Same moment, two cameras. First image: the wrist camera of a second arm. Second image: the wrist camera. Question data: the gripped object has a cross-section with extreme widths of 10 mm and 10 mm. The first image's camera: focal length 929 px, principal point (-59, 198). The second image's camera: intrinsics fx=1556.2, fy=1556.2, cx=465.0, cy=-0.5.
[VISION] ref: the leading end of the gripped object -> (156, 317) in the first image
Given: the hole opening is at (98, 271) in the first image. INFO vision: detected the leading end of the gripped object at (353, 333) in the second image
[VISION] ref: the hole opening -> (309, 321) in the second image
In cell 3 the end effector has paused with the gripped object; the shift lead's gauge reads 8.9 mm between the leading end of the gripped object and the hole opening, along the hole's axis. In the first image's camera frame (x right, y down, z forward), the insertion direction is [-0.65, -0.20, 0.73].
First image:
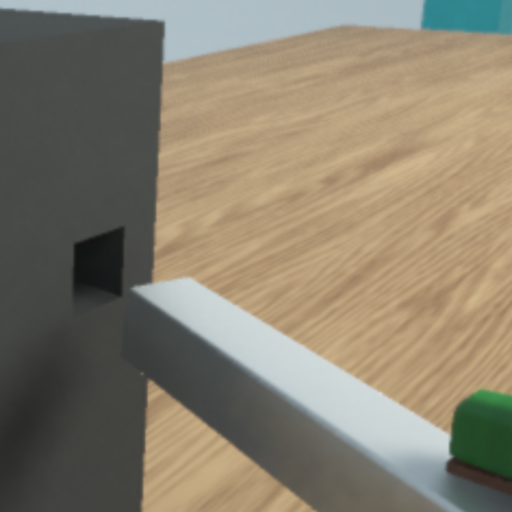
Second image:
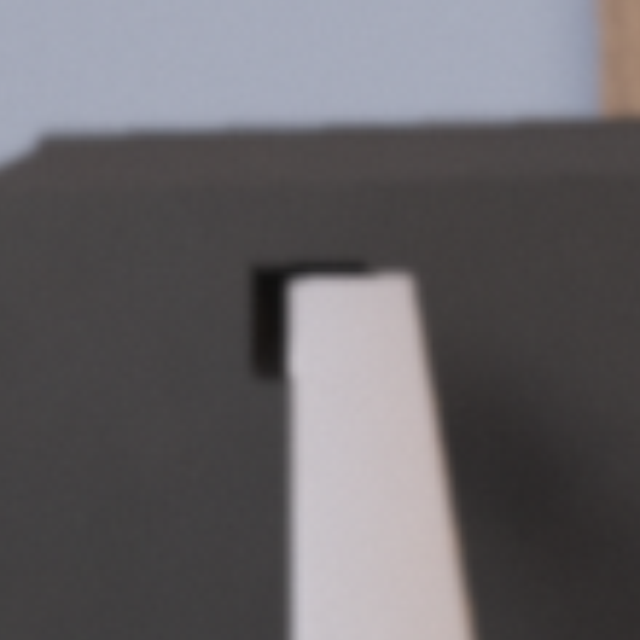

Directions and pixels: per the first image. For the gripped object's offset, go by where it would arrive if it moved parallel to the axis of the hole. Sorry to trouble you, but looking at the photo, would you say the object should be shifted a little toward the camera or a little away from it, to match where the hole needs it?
toward
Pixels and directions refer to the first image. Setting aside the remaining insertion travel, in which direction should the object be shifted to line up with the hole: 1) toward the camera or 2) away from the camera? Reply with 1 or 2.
1
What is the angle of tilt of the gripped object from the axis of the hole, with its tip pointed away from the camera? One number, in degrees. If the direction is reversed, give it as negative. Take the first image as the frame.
13
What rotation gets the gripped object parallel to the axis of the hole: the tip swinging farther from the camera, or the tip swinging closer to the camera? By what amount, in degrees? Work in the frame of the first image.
13° closer
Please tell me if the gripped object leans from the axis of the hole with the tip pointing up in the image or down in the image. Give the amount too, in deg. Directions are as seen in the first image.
11° up
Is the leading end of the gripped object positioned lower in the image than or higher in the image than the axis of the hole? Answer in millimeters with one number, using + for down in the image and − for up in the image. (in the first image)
3.3
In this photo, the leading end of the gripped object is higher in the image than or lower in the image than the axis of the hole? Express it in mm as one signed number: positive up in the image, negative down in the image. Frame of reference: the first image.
-3.3
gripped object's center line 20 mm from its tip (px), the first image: (266, 394)
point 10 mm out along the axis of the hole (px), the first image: (160, 291)
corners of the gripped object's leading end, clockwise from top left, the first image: (127, 288), (191, 276), (182, 345), (120, 359)
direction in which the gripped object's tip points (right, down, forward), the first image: [-0.42, -0.31, 0.85]
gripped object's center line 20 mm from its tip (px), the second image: (366, 477)
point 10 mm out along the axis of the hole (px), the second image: (302, 349)
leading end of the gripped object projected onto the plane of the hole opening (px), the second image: (357, 309)
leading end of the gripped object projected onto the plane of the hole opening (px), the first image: (102, 298)
